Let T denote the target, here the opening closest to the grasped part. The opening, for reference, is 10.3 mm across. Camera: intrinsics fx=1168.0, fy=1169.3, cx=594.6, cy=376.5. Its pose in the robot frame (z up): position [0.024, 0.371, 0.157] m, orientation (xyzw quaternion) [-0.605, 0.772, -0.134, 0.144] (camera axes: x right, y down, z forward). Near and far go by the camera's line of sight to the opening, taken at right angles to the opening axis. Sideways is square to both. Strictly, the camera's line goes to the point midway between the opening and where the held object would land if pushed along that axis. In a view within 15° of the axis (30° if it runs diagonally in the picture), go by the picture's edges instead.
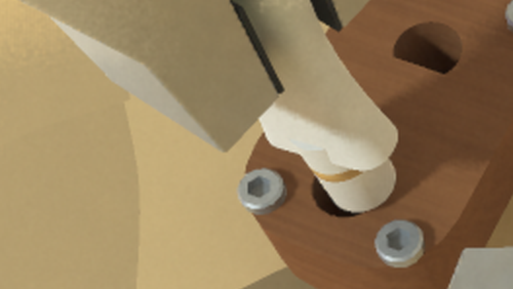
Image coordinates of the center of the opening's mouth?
(347, 185)
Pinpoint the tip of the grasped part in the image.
(364, 184)
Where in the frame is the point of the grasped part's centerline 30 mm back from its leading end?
(271, 42)
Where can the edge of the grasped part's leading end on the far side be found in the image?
(353, 161)
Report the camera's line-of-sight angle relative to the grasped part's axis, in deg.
41°
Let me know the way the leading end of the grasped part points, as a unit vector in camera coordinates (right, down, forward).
[0.20, 0.42, 0.89]
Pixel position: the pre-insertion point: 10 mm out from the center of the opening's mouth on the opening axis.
(329, 145)
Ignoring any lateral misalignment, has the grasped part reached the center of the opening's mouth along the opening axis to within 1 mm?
yes
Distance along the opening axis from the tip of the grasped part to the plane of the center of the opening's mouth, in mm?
1 mm
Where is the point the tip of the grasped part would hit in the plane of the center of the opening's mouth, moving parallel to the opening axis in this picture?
(365, 187)
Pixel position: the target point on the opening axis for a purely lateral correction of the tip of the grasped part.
(346, 182)
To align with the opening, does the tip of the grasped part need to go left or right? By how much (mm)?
left, 2 mm
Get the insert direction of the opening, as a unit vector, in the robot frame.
[0.00, 0.00, -1.00]
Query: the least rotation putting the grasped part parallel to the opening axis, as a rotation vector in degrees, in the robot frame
[7, -4, 0]
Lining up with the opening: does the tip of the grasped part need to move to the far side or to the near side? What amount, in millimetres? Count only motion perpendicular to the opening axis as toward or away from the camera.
far side, 2 mm
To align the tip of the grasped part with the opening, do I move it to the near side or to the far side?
far side
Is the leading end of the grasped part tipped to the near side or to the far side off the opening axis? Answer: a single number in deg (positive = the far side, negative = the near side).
-6
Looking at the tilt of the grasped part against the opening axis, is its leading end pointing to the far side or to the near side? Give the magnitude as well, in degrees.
near side, 6°
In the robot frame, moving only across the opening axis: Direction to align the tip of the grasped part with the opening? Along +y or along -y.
+y
